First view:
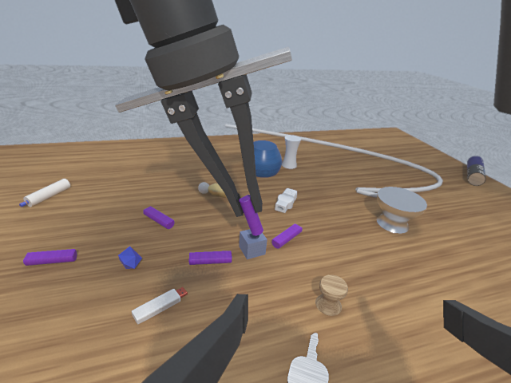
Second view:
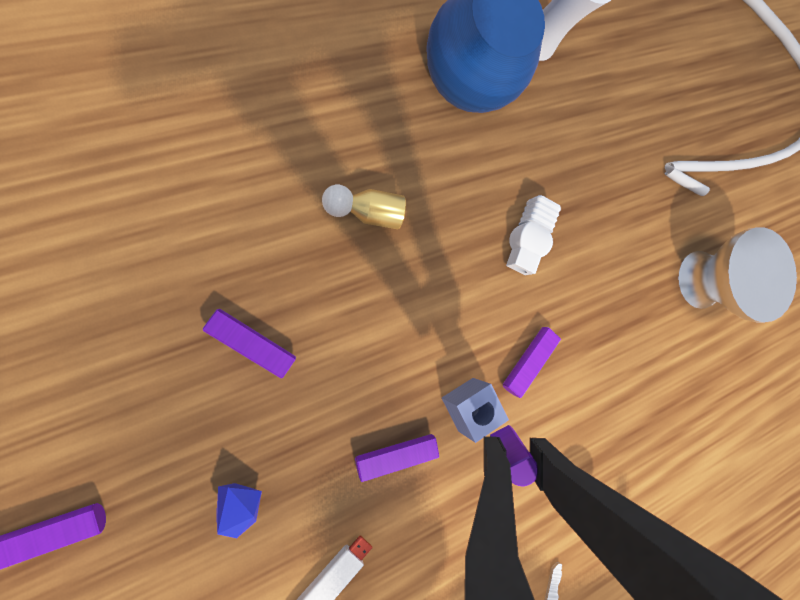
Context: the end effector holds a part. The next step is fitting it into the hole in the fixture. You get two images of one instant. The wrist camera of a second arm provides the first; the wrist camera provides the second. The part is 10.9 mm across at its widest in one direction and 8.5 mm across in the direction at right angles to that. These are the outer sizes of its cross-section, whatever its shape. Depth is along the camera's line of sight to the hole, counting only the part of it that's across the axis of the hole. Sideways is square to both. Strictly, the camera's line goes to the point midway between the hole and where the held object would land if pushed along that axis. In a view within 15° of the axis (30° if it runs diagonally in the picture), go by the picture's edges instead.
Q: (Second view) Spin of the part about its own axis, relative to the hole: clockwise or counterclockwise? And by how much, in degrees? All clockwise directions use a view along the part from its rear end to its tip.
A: Counterclockwise, 1°
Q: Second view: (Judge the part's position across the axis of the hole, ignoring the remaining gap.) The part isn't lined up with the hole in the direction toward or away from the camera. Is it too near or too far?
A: Too far
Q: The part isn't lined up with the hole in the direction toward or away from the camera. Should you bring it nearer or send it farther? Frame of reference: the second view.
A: Nearer
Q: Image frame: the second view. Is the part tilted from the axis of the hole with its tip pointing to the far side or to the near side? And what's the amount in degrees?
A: Far side, 18°
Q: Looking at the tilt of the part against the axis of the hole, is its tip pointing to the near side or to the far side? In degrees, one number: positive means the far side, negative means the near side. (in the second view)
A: 18
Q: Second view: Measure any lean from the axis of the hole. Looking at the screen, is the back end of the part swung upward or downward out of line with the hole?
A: downward
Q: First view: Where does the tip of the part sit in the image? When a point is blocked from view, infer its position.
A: (257, 231)
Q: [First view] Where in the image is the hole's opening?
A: (253, 235)
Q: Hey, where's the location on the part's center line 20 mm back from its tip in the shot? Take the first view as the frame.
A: (251, 214)
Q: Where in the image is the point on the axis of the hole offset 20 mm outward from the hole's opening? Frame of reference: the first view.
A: (254, 217)
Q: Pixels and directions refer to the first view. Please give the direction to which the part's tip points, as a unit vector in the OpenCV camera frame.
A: [0.28, 0.82, 0.50]
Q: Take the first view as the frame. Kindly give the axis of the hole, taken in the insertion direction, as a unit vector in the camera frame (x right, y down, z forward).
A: [-0.07, 0.85, 0.52]
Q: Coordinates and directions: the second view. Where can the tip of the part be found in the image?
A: (502, 435)
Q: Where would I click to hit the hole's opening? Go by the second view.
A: (483, 413)
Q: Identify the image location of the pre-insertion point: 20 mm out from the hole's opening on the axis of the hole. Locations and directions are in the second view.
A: (507, 424)
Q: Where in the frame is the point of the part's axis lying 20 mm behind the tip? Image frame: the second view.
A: (512, 452)
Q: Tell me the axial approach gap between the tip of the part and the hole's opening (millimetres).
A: 10.4 mm
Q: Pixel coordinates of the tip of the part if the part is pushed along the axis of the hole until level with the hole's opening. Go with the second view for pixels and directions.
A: (490, 429)
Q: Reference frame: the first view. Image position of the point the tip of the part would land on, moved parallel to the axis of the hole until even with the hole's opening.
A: (256, 241)
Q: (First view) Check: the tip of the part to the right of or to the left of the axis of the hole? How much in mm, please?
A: Right, 3.6 mm
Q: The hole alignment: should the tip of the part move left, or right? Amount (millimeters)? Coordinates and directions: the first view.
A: Left, 3.6 mm
